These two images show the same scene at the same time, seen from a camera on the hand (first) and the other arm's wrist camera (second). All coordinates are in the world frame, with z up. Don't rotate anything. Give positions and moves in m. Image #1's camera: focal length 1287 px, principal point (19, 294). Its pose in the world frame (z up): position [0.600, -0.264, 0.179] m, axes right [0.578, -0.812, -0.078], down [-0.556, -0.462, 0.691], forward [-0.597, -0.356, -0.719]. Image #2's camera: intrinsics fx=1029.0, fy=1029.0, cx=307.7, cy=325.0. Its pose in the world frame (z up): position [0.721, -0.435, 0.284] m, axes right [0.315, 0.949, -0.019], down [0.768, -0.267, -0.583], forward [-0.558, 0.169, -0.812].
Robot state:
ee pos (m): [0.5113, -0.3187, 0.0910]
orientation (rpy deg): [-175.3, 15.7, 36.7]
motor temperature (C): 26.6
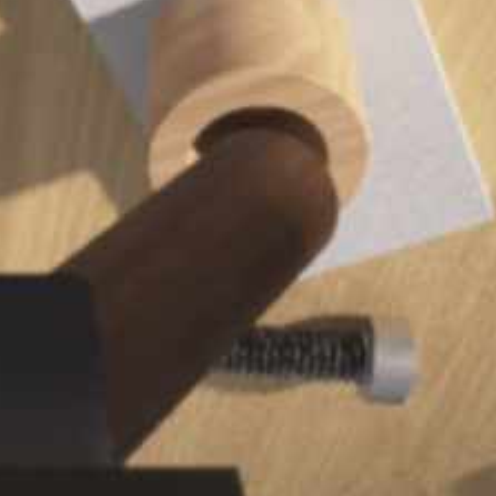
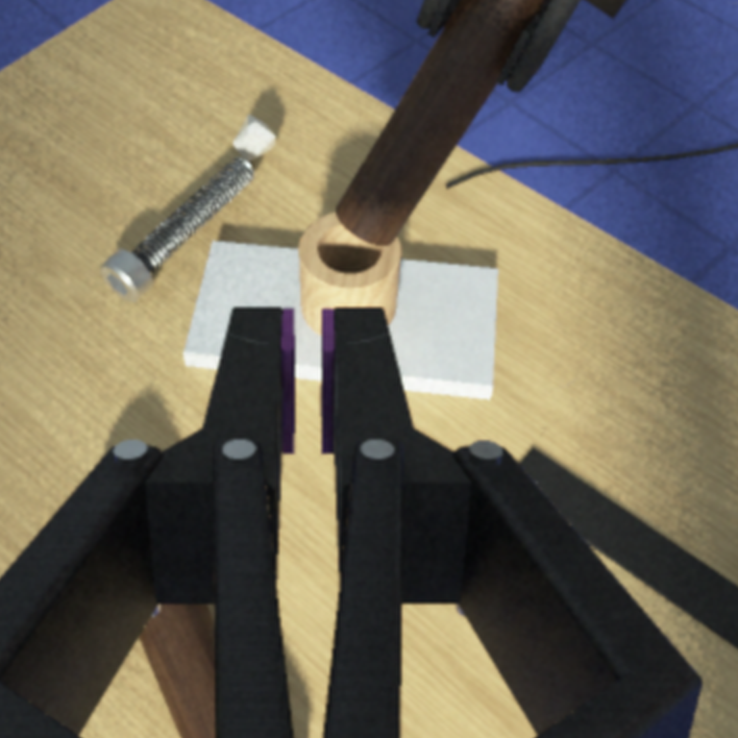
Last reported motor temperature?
26.6 C

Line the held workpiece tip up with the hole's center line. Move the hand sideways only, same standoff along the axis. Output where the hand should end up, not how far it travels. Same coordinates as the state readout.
[0.5070, -0.3222, 0.0910]

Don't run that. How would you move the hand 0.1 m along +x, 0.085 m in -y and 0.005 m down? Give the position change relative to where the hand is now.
[0.1000, -0.0850, -0.0050]
